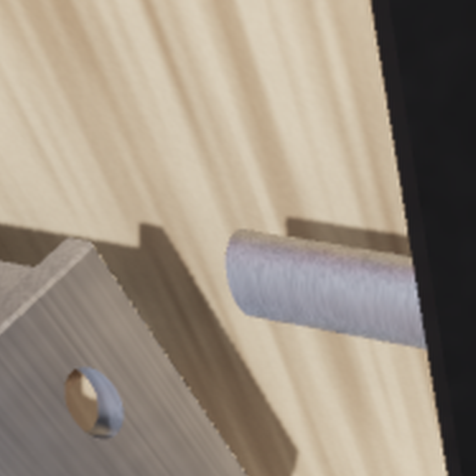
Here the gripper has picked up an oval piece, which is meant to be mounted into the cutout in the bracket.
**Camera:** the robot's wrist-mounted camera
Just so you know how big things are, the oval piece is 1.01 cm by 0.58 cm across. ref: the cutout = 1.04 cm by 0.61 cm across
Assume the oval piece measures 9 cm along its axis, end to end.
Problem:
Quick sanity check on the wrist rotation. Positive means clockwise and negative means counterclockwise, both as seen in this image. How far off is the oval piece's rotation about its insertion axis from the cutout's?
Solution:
17°
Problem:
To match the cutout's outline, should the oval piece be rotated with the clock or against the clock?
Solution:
against
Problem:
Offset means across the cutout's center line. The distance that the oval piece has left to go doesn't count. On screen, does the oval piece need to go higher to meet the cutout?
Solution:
No
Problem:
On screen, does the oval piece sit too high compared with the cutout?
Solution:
Yes
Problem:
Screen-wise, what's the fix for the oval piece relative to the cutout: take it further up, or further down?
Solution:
Take it further down on the screen.
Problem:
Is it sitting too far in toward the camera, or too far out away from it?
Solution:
Too far in toward the camera
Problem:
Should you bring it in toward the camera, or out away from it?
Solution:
Out away from it
